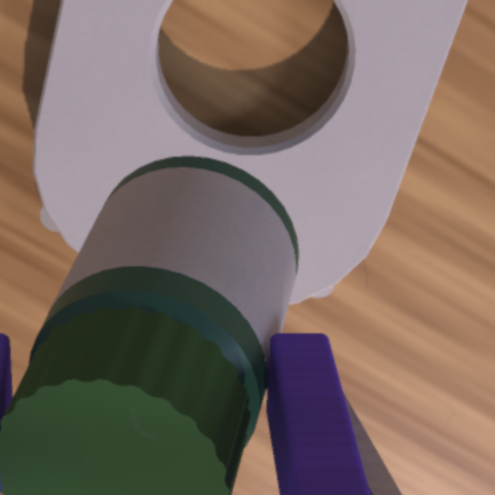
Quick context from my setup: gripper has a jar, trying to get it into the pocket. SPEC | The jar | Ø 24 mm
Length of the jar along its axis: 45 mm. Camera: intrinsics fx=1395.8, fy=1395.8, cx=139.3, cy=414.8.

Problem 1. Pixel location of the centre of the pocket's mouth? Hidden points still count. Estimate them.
x=251, y=58

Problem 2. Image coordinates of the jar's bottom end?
x=200, y=240

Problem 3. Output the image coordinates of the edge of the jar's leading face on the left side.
x=118, y=228

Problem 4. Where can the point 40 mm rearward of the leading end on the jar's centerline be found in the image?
x=120, y=447

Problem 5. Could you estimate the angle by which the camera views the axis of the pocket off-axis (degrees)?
18°

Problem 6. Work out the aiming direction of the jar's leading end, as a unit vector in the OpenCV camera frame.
[0.22, -0.59, 0.77]

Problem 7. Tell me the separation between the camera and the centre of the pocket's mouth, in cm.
19.3 cm

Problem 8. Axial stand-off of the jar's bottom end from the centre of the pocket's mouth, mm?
34 mm

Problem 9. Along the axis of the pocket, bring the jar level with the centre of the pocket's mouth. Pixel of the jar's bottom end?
x=211, y=137

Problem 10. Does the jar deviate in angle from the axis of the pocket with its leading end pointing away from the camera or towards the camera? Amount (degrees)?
Towards, 5°

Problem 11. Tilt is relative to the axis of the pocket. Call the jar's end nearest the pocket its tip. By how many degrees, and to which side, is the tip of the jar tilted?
8° to the right

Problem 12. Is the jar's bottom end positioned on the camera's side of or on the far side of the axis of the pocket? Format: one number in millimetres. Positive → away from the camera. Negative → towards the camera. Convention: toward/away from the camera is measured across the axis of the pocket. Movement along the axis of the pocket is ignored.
11

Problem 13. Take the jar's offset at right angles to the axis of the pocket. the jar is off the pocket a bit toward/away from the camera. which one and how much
away, 11 mm

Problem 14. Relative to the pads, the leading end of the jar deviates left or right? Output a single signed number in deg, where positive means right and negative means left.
13

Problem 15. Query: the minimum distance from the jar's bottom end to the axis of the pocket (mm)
12 mm

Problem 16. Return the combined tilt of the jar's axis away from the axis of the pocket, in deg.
10°
